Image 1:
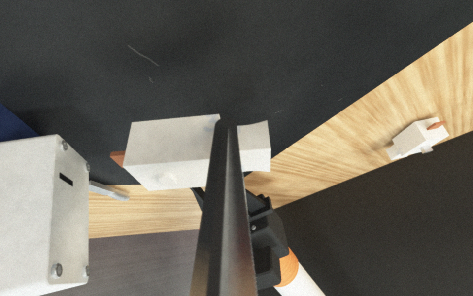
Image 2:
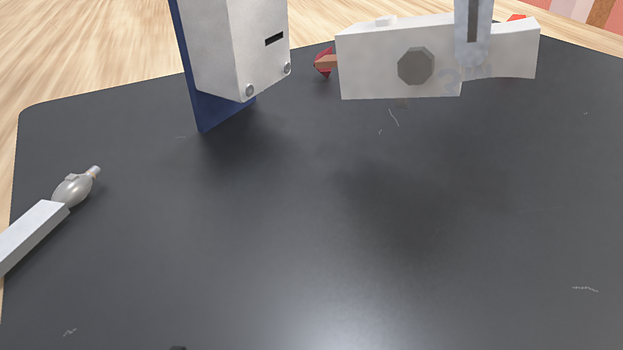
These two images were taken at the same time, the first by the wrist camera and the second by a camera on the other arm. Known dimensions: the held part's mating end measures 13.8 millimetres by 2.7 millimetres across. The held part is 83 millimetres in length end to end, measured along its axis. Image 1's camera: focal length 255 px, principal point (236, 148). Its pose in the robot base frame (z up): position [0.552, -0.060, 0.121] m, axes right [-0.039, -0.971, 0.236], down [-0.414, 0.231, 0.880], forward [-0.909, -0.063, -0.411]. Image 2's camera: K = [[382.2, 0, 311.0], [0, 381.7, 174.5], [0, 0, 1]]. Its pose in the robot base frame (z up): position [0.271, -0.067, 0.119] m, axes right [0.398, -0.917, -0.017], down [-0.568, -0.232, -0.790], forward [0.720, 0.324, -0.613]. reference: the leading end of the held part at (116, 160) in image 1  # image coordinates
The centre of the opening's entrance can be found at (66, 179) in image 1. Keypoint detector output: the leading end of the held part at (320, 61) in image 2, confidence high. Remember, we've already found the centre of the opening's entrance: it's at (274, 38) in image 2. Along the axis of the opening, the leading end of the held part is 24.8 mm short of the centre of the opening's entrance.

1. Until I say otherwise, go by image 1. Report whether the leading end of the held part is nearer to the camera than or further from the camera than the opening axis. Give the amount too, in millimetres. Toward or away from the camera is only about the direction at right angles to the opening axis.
further, 2.8 mm

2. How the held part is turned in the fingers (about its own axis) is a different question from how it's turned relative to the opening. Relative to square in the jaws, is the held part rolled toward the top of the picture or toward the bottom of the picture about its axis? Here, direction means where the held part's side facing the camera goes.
down

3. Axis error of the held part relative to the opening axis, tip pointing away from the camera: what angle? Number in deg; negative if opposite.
15.0

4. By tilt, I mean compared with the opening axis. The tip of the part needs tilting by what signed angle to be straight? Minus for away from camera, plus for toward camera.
+15.0°

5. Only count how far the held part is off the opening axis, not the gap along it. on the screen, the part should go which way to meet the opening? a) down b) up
a

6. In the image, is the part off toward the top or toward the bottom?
Top

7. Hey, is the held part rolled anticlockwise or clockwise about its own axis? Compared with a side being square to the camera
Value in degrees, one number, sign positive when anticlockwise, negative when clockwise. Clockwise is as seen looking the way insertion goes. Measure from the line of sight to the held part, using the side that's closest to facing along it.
-30.6

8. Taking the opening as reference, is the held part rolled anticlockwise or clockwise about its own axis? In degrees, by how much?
clockwise, 6.0 deg

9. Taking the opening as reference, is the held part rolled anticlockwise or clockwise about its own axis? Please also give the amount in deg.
clockwise, 6.0 deg

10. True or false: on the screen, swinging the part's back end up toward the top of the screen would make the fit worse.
False
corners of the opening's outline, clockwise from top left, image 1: (59, 171), (73, 181), (72, 186), (59, 177)
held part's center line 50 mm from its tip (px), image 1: (206, 152)
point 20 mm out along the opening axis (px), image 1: (107, 172)
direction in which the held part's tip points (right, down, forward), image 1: [-0.99, 0.09, 0.06]
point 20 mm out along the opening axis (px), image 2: (310, 45)
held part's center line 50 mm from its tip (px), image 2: (437, 53)
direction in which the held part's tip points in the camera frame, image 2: [-0.92, -0.05, 0.39]
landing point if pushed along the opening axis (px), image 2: (275, 51)
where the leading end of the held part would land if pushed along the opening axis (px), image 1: (67, 168)

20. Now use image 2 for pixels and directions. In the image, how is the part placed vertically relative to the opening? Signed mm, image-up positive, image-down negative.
-5.8 mm

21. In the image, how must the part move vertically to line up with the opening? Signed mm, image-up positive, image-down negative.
+5.8 mm
